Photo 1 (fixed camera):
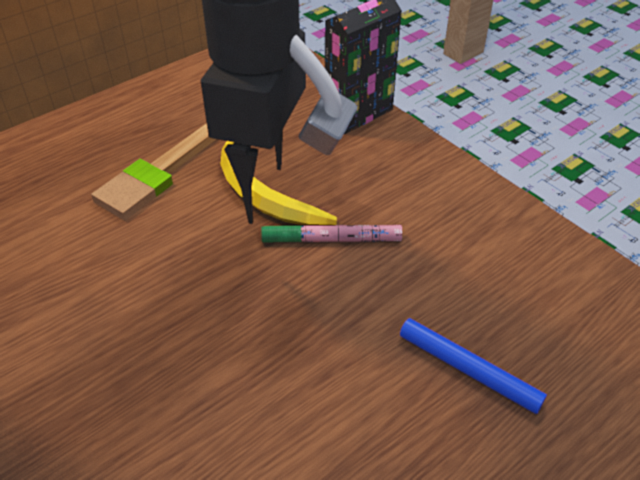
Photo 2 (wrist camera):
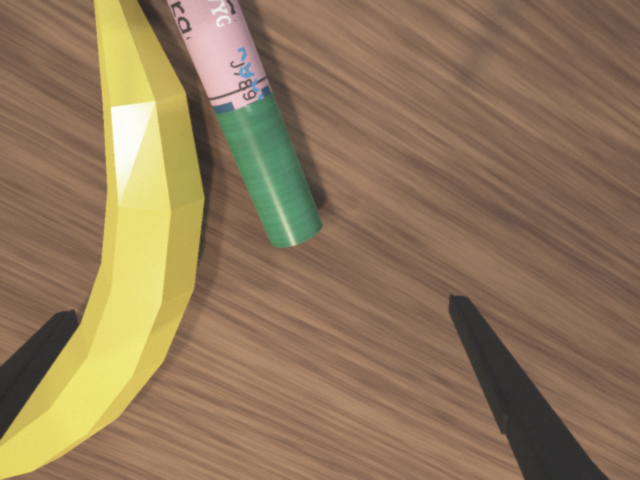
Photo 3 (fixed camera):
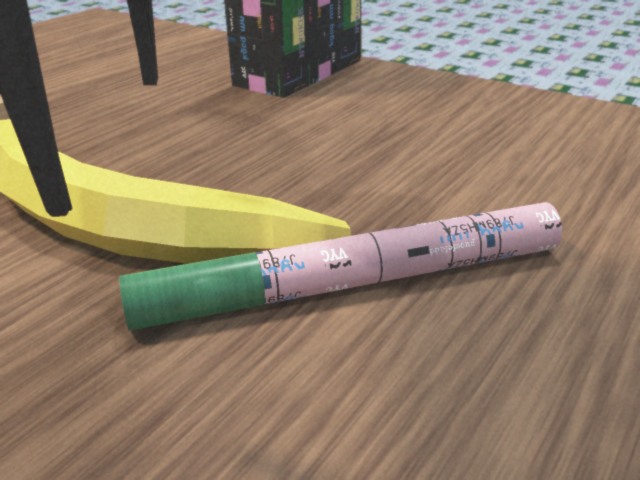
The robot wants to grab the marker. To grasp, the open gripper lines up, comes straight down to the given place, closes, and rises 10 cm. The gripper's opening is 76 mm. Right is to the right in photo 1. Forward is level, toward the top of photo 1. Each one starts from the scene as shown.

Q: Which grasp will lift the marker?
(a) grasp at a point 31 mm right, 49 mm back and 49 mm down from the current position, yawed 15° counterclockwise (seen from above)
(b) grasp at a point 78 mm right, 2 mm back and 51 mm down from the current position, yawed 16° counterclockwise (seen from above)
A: (b)
